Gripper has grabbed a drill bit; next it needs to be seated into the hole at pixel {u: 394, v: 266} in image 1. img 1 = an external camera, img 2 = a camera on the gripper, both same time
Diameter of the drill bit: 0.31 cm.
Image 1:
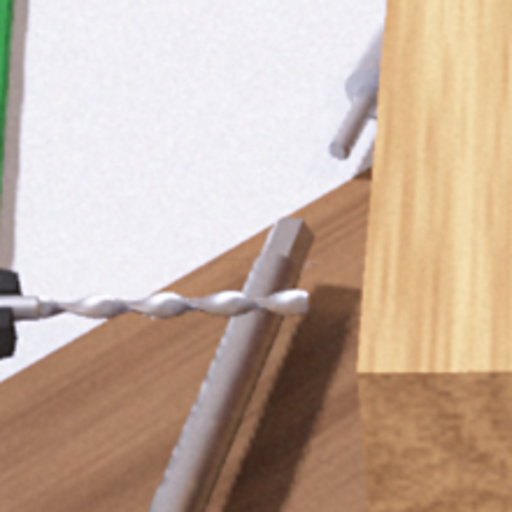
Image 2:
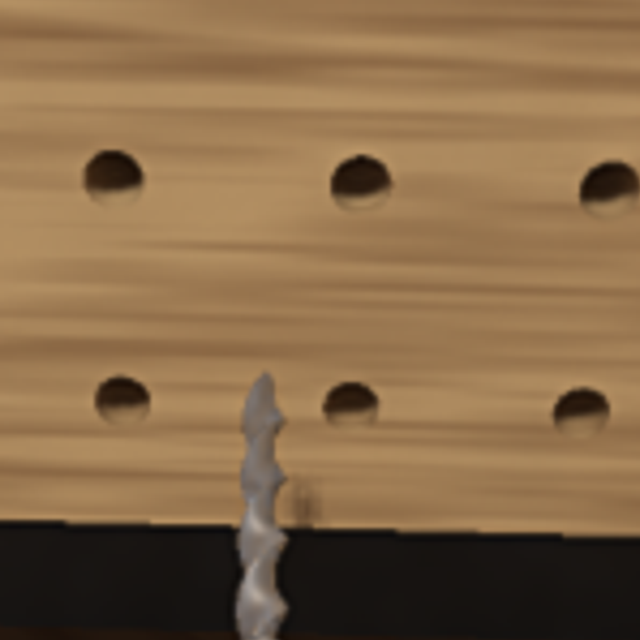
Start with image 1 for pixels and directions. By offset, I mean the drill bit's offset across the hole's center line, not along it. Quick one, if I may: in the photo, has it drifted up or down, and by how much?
Down, 4.3 mm
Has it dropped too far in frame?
Yes
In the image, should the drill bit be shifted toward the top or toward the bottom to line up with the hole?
Toward the top
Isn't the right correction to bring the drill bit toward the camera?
Yes
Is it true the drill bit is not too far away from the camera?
No
